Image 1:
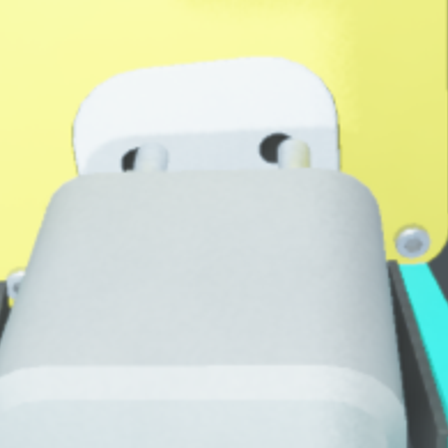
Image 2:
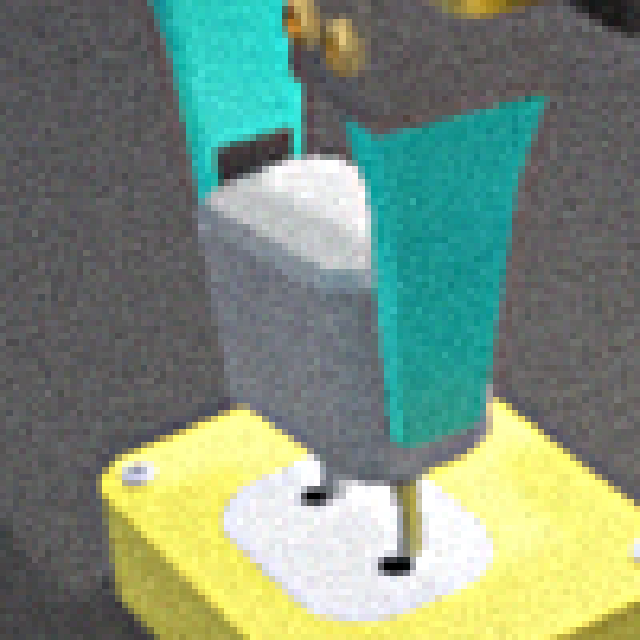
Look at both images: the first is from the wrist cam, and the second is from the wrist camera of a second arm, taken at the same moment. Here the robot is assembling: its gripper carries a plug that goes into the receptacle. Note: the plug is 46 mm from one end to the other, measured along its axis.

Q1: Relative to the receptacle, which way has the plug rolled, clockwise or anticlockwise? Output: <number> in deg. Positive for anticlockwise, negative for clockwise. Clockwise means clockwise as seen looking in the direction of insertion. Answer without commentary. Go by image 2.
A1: -1
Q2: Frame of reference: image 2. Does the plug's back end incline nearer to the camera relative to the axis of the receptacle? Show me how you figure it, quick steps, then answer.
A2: Leading end at (375, 521)
30 mm back along its center line: (345, 323)
If it were straight, that would be at (368, 331)
The difference has a component of 10.1 px further from the camera
At about 4.17 px/mm, that's 10.1 / 4.17 = 2.4 mm
Its back end leans asin(2.4 / 30) = 5° that way, so its leading end points nearer to the camera
=> no
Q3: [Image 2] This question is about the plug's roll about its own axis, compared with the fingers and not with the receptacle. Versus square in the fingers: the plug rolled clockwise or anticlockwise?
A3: anticlockwise
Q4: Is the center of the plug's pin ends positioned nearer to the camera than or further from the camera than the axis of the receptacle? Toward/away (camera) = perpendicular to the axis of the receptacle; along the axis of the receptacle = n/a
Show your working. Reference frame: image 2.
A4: Image 2: leading end at (375, 521), receptacle at (355, 529)
Image 1: leading end at (223, 151), receptacle at (208, 156)
Let g be the gap along the axis, d the offset away from image 2's camera, and s the offset to the right in image 2
s ≈ 2.8 mm
In image 2 it looks 1.0 mm out along the axis: 0.79 g + 0.61 d = 1.0
In image 1 it looks 2.1 mm across the axis (right is positive): -0.87 d + 0.5 s = 2.1
Solving: g = 1.9 mm, d = -0.8 mm
=> nearer
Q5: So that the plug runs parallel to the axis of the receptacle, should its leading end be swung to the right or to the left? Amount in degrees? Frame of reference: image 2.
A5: left, 5°
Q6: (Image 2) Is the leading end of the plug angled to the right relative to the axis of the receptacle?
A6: yes
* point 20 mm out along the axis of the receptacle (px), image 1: (214, 258)
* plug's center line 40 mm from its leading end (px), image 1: (196, 415)
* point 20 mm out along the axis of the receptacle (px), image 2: (349, 407)
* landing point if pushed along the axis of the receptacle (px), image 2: (376, 532)
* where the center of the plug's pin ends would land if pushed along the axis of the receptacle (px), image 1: (222, 142)
